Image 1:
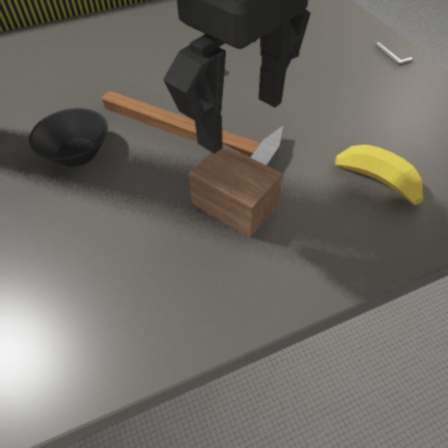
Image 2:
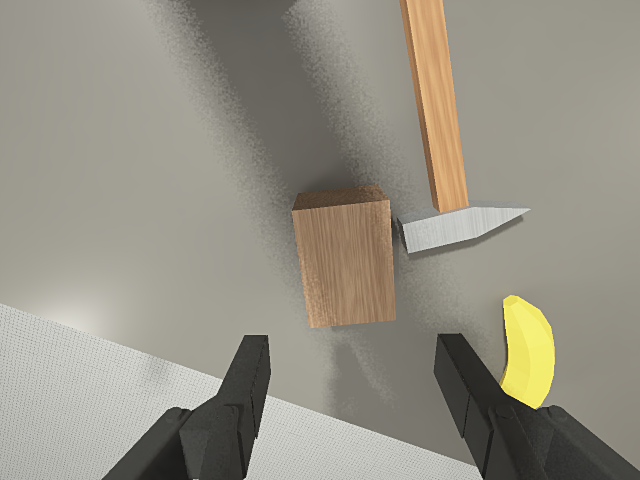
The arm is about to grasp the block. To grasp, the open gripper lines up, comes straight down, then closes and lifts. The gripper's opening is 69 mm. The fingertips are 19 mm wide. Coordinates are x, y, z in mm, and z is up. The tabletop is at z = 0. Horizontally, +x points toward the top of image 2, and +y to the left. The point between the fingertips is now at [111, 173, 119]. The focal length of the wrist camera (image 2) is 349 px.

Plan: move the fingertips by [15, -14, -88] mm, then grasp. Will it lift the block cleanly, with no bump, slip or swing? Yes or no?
No

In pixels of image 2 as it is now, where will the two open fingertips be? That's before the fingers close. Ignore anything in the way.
[311, 247] and [419, 245]
